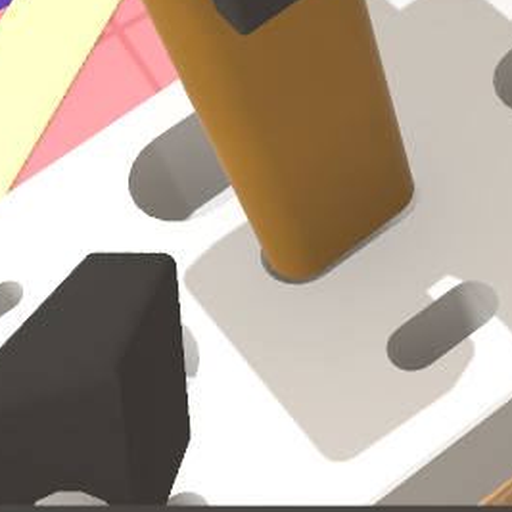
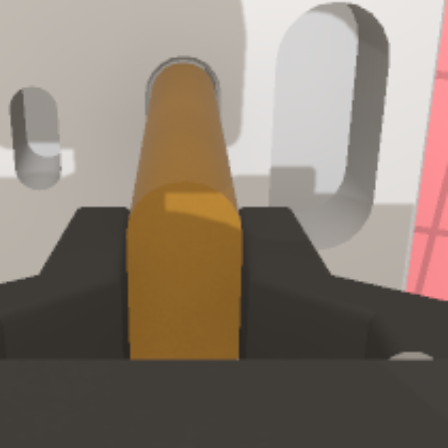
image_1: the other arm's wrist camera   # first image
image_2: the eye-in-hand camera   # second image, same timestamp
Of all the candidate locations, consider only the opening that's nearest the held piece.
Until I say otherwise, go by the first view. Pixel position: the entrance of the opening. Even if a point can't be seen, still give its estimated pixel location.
(341, 220)
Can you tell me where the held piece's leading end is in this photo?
(340, 218)
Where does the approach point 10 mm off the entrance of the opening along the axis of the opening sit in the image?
(330, 191)
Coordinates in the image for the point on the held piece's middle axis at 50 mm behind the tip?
(283, 63)
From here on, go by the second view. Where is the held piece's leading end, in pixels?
(183, 138)
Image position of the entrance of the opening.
(183, 137)
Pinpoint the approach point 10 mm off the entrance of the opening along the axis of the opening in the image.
(186, 149)
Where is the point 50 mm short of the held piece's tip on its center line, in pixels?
(183, 207)
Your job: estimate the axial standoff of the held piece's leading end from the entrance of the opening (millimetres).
0.9 mm
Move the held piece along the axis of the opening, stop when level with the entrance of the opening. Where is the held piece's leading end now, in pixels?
(182, 137)
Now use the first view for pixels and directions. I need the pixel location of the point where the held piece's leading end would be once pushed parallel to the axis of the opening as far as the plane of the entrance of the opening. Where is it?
(341, 220)
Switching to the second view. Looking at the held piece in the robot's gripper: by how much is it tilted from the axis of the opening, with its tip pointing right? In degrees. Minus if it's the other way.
4
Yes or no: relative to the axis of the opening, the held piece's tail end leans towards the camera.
Yes
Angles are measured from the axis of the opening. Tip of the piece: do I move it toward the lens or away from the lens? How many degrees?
Toward the lens, 3°
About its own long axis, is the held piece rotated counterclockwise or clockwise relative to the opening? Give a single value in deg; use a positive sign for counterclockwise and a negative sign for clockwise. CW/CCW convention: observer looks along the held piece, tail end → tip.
0
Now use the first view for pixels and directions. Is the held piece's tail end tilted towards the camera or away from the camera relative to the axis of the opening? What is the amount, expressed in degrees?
Towards, 4°
